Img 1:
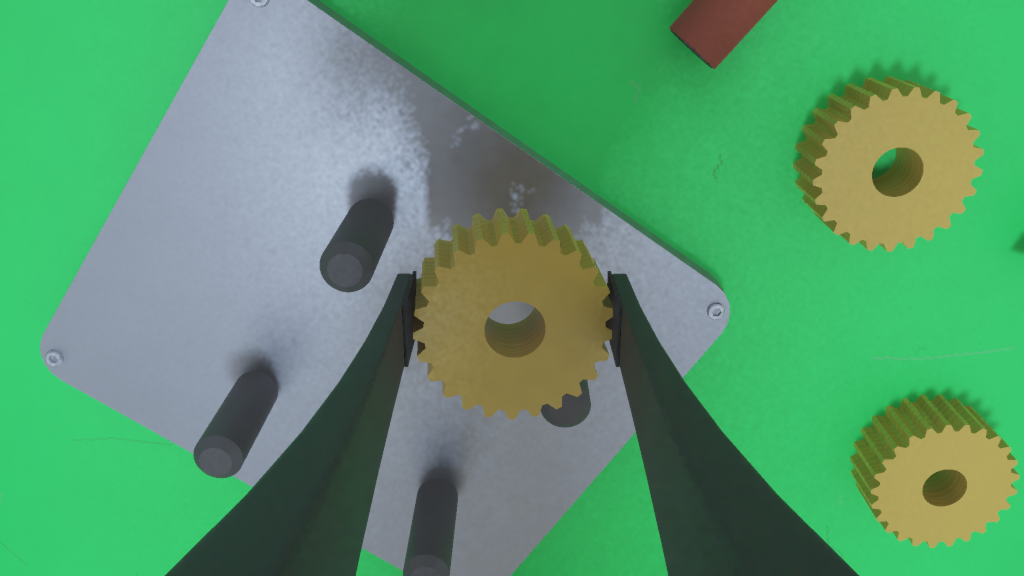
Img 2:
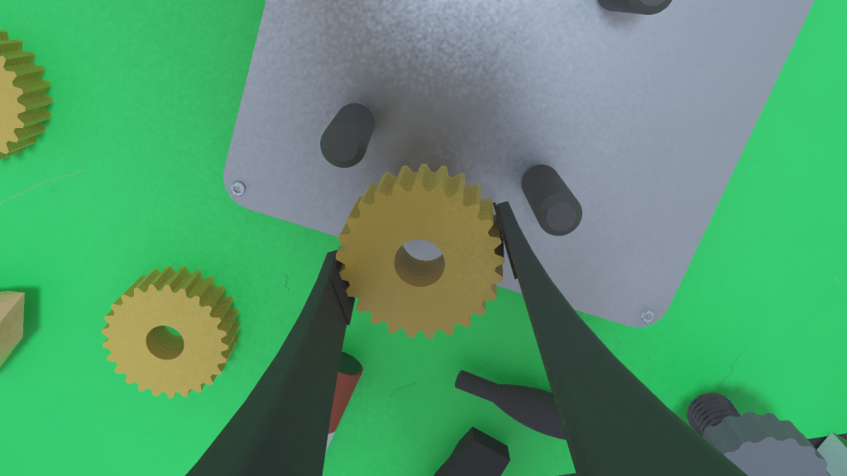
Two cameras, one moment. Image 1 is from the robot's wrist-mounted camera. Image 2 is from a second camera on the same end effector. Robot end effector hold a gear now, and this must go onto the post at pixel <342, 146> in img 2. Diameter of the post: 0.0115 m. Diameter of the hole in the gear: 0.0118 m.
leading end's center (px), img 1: (508, 298)
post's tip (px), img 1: (565, 409)
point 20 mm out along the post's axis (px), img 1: (570, 459)
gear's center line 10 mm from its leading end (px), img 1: (512, 316)
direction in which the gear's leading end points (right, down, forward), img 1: [-0.08, -0.36, 0.93]
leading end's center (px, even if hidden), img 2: (425, 238)
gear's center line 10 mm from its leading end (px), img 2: (421, 253)
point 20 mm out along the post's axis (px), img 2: (333, 165)
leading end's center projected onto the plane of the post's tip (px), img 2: (425, 235)
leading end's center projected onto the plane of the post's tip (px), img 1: (508, 293)
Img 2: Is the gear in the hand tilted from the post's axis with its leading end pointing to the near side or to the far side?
near side
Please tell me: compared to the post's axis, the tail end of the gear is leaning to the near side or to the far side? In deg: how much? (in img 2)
far side, 3°
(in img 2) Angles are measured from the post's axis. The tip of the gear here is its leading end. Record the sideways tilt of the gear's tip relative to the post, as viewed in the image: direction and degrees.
Right, 4°
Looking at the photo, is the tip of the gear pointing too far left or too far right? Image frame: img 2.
It's pointing too far right.
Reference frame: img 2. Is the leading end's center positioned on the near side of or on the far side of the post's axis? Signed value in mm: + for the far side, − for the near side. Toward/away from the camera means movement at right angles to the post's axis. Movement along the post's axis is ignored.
+18
